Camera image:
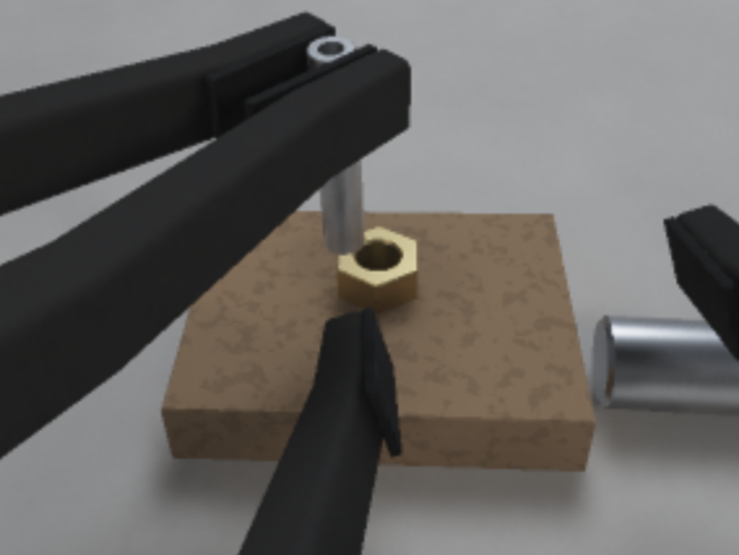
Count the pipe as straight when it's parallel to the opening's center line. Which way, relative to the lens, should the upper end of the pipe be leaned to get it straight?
Away from the lens
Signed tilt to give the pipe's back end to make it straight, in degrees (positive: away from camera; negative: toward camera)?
+3°
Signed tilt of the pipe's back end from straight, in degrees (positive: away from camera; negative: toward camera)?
-3°
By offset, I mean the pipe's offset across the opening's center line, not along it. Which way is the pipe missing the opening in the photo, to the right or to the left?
It's missing it to the left.
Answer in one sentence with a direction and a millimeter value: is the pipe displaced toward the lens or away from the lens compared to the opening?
It is displaced 14.3 mm toward the lens.
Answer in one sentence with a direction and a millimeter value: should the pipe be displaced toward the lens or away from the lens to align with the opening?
It should be displaced 14.3 mm away from the lens.
